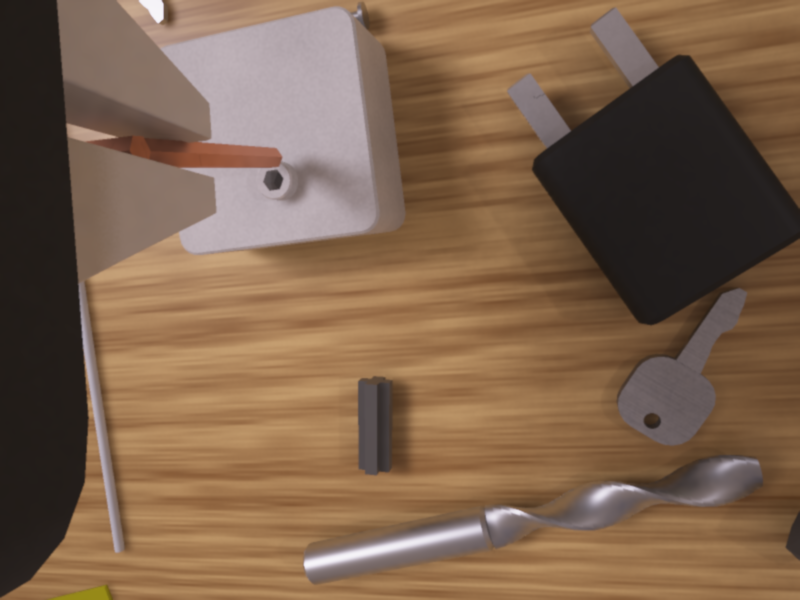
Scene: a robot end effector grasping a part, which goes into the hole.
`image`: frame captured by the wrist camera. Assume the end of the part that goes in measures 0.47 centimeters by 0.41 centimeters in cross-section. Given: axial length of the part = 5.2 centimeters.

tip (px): (273, 158)

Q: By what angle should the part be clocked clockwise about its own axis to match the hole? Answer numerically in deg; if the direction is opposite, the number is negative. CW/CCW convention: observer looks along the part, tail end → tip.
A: -3

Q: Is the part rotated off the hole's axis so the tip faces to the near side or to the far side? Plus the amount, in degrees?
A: 1° to the far side
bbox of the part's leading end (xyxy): [263, 148, 282, 167]
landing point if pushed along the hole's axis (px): (279, 159)

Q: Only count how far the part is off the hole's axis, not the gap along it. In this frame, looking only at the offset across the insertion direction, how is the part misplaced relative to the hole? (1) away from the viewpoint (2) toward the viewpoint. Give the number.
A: 2
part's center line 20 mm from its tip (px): (228, 156)
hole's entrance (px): (273, 180)

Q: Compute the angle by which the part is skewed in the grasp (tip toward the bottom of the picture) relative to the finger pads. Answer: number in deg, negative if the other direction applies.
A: -9
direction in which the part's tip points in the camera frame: [0.23, -0.20, 0.95]
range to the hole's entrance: 14.4 cm

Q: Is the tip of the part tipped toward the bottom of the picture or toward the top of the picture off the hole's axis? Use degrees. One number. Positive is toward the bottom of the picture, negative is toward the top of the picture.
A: -4
